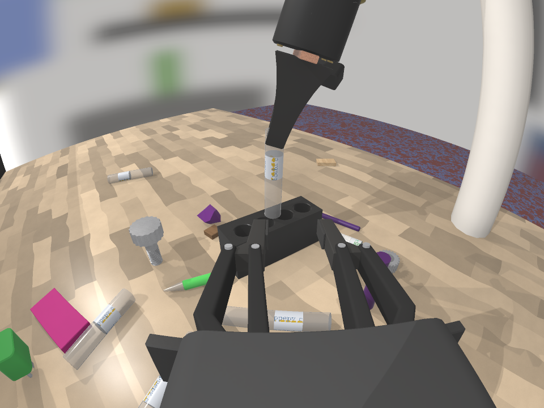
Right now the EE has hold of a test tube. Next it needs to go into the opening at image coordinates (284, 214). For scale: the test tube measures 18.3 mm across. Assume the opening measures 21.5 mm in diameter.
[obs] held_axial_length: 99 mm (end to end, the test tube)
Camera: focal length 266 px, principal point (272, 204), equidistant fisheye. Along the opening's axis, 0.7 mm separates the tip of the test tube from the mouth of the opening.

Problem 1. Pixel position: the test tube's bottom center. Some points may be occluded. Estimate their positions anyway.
(272, 214)

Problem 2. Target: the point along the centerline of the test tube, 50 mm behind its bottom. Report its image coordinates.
(273, 175)

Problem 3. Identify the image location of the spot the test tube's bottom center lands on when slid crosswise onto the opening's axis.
(284, 213)

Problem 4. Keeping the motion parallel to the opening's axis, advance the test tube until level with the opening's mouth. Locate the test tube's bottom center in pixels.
(272, 214)

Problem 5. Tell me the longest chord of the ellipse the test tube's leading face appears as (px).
15 px

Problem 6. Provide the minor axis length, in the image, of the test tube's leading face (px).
9 px

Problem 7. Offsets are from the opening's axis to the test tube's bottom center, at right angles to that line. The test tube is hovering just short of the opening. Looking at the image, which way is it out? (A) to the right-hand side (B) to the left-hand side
B

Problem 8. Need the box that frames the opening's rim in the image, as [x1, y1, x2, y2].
[274, 209, 293, 219]

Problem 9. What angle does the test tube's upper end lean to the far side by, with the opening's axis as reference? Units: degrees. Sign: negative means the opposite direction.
-3.6

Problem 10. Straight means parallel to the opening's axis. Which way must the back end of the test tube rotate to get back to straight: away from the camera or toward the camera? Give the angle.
Away from the camera, 3.6°

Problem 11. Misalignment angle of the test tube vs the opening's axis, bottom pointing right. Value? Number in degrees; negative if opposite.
-1.8

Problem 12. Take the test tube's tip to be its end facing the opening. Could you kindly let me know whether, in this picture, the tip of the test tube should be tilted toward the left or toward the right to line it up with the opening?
The tip should be tilted toward the right.

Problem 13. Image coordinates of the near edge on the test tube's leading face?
(272, 218)

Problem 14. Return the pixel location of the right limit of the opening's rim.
(293, 214)

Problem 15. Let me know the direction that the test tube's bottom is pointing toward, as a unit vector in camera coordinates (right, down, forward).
[-0.02, 0.82, 0.57]
